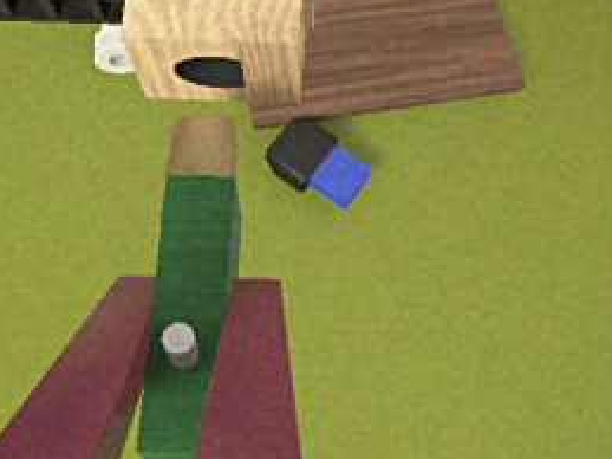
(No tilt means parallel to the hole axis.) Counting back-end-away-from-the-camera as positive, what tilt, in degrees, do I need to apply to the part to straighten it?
7 degrees

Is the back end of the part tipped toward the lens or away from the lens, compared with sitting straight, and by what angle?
Toward the lens, 7°

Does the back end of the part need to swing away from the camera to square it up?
Yes
